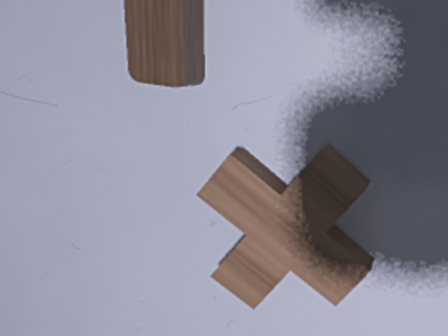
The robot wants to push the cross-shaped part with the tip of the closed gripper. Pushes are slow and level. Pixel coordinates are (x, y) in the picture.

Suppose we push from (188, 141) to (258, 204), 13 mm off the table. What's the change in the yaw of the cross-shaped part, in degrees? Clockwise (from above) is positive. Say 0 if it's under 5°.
0
